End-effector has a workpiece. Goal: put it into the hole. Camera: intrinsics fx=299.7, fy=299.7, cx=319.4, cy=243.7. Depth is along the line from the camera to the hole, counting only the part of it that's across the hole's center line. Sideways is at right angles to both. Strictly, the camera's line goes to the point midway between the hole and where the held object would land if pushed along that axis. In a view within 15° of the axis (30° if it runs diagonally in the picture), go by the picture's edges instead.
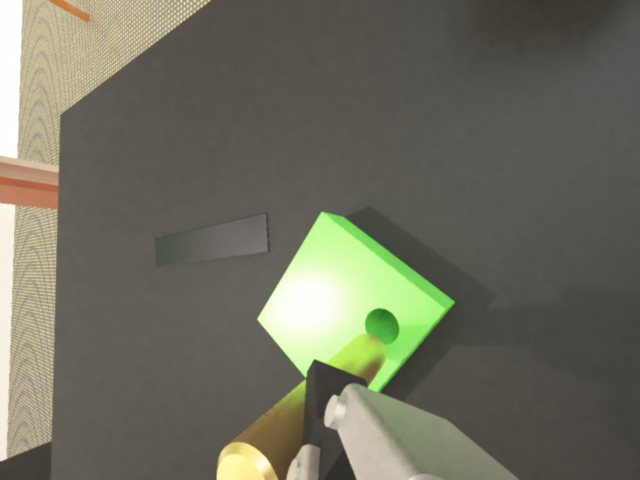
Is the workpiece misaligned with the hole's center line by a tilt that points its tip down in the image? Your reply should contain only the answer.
no

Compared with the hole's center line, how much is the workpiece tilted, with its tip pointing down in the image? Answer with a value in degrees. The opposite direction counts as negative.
-6

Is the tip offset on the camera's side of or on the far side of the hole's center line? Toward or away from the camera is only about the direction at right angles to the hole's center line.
far side

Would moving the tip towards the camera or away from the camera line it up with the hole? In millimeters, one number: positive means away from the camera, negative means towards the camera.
-6.4

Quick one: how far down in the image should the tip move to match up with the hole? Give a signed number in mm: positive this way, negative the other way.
-6.0

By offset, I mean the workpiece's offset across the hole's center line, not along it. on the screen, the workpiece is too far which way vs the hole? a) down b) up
a

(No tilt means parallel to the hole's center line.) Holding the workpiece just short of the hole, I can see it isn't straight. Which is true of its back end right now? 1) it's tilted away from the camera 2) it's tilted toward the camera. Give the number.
2

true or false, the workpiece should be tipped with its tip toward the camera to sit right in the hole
true

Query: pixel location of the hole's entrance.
(381, 326)

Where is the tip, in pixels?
(369, 350)

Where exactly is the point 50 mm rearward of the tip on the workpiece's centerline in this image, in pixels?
(314, 410)

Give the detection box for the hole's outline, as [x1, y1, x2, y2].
[364, 308, 399, 345]

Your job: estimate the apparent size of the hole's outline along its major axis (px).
38 px

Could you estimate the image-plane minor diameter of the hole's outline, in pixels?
33 px

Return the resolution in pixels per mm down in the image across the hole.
2.3

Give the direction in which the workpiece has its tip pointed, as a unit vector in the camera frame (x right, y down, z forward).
[0.45, -0.01, 0.89]

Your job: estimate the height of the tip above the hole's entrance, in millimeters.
9.8 mm

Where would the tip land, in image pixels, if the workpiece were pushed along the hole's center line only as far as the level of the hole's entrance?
(377, 345)

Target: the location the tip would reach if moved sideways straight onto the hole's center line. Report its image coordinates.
(372, 331)

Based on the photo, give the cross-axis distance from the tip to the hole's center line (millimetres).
8.8 mm

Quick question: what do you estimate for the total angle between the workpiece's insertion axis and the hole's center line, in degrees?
7 degrees
